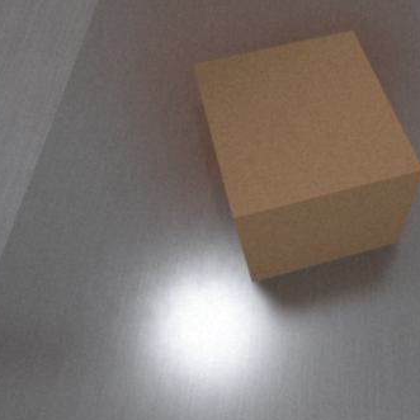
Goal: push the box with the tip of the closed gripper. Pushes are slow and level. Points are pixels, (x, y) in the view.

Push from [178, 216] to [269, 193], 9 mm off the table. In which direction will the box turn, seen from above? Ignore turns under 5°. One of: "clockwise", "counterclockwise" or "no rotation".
no rotation

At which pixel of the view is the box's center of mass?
[301, 158]

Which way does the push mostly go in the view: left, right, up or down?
right
